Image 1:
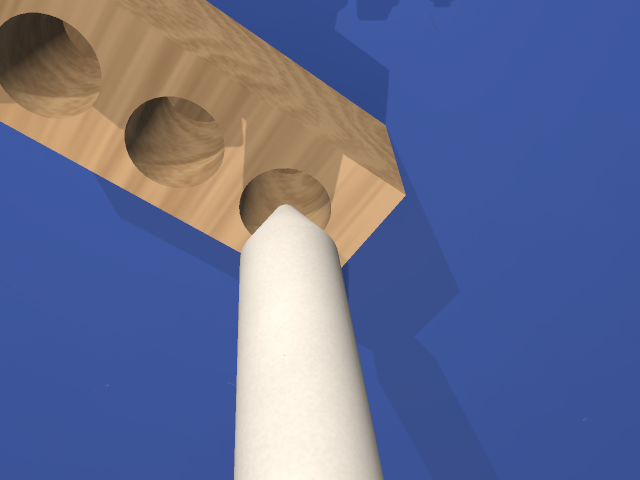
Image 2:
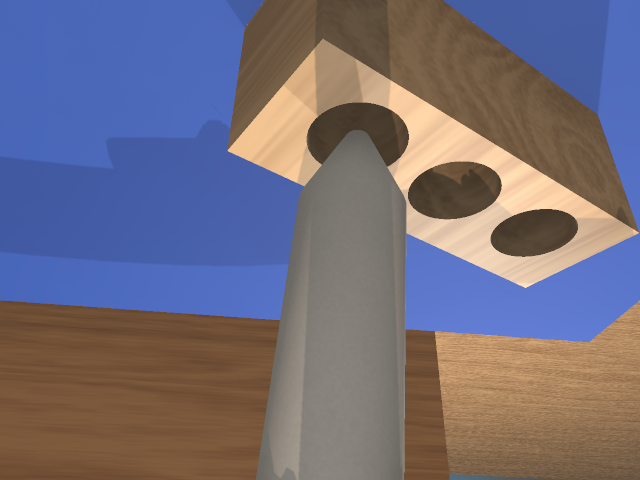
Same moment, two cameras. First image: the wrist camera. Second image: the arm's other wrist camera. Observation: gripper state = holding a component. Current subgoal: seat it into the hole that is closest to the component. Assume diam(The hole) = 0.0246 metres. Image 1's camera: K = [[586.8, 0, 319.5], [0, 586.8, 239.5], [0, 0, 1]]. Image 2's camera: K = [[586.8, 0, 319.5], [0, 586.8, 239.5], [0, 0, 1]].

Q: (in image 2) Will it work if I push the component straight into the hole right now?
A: Not yet. Swing the component's back end 4° right and 3° away from the camera, pivoting on its tip. Move the component 1.0 mm away from the camera. Then slide it straight in.
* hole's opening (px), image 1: [285, 209]
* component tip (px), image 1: [285, 213]
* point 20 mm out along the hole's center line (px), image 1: [282, 251]
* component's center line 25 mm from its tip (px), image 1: [290, 271]
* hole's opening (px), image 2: [357, 140]
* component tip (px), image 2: [357, 139]
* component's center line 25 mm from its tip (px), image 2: [350, 220]
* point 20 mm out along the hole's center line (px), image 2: [359, 206]
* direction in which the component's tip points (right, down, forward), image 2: [0.09, -0.80, 0.59]
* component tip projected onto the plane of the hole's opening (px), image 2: [357, 137]
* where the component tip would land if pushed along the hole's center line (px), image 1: [285, 213]
